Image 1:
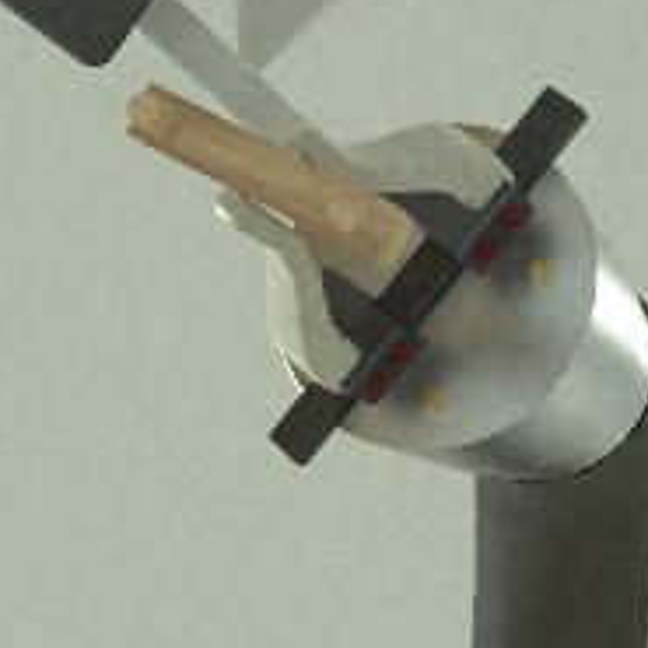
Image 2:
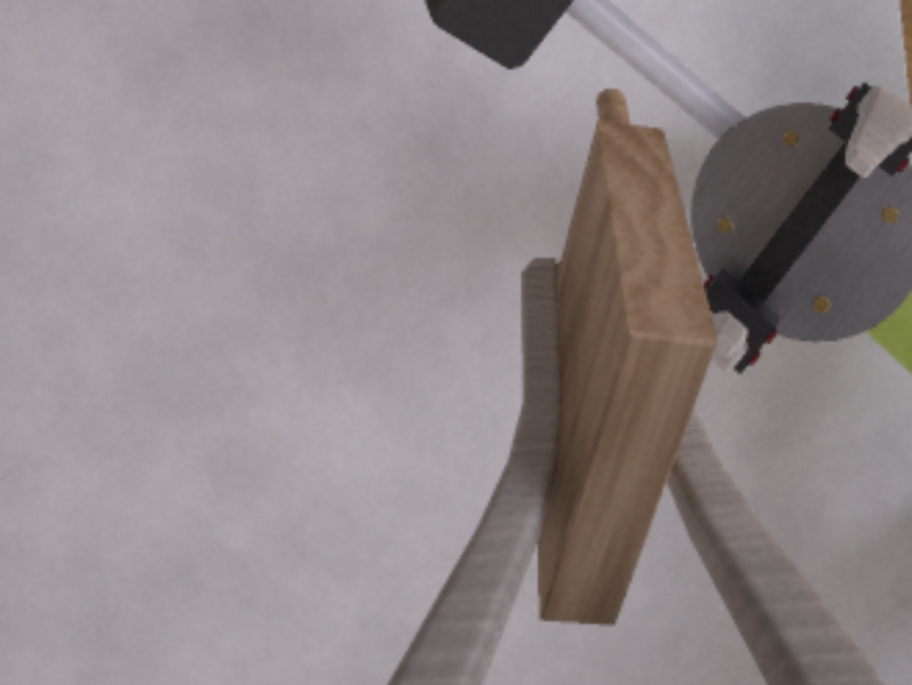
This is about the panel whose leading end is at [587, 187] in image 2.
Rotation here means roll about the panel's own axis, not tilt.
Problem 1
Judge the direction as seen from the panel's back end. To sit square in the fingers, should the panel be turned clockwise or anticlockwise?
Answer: anticlockwise

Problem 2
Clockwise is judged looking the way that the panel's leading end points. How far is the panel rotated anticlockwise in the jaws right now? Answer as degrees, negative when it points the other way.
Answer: -11

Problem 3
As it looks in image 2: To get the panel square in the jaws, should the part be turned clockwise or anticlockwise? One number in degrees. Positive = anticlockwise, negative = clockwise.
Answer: +11

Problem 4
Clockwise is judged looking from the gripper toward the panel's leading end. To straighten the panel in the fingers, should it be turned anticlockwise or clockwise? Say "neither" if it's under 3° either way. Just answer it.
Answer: anticlockwise

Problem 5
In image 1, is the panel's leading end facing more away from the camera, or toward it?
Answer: toward
